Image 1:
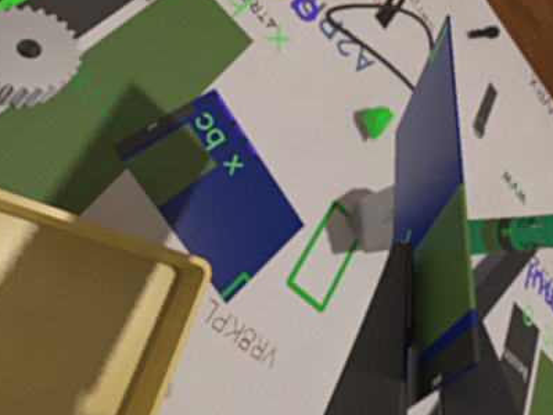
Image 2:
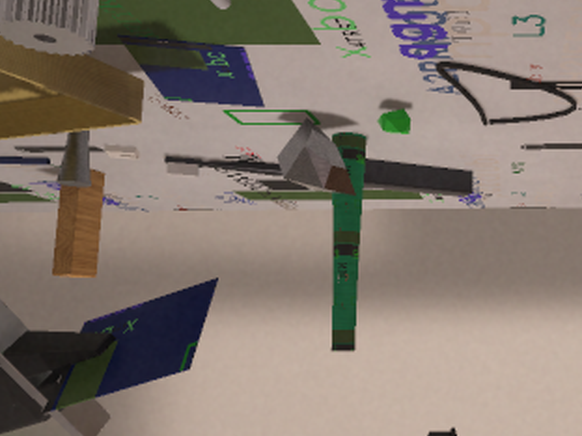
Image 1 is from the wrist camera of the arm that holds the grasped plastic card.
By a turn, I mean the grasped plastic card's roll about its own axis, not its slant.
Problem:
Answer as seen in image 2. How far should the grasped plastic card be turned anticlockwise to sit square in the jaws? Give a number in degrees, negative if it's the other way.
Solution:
-18
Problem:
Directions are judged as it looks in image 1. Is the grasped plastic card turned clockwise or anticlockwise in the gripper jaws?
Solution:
Clockwise
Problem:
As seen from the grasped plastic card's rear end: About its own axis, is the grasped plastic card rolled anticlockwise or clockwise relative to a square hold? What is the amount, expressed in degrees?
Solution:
Clockwise, 18°
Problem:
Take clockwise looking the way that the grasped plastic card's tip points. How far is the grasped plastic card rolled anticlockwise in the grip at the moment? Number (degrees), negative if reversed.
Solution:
-18
